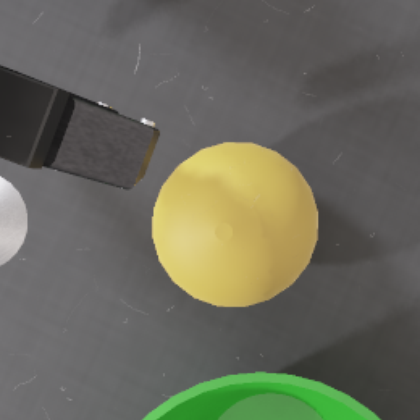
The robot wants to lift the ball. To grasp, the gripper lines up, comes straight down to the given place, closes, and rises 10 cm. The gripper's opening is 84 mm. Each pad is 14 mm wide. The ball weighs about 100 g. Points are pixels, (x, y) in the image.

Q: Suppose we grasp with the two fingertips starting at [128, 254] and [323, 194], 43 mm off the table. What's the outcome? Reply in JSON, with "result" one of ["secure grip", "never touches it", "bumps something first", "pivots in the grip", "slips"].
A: {"result": "secure grip"}
